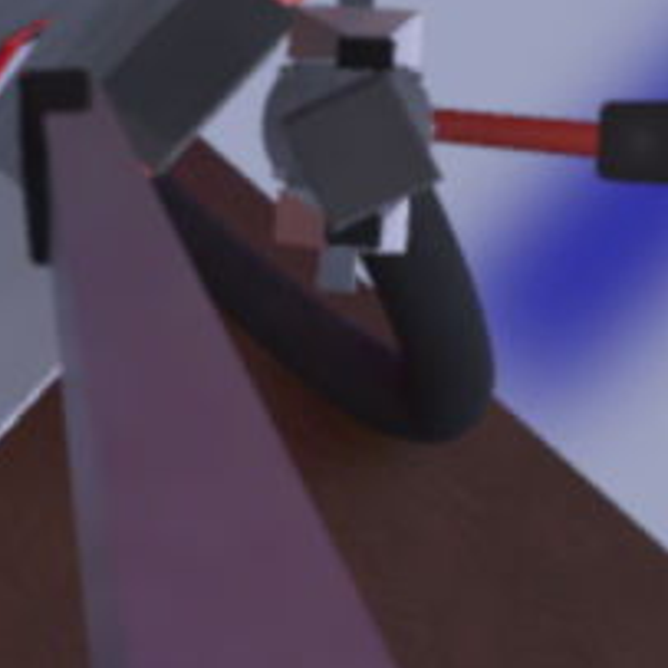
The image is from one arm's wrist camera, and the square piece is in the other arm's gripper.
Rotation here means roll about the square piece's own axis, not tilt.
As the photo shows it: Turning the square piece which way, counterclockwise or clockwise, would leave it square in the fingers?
Clockwise
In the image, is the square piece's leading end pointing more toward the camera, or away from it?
Toward
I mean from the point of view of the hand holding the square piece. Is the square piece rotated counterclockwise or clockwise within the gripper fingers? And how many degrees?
30° clockwise
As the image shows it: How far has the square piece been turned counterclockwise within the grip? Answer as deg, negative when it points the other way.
+30
